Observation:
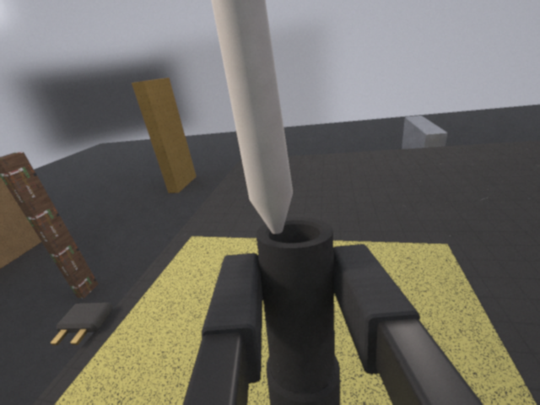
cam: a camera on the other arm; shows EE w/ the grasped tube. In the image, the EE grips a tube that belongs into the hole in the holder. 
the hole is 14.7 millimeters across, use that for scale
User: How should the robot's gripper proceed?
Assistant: Swing the tube's rear end 4° right, pivoting on its tip. Move the tube 4.6 mm right and 5.1 mm away from the camera. Then push it straight in.
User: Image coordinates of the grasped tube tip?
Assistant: (277, 231)
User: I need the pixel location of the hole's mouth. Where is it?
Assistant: (294, 230)
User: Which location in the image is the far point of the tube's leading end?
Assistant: (277, 229)
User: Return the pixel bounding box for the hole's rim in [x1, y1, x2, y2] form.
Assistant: [268, 221, 320, 241]
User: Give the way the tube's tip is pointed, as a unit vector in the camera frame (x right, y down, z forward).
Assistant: [0.16, 0.94, 0.29]
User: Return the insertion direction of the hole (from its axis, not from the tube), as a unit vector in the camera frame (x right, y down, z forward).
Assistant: [0.08, 0.95, 0.29]
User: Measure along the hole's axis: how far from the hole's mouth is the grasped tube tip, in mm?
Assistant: 2.3 mm
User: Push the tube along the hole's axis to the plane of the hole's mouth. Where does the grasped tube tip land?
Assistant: (277, 239)
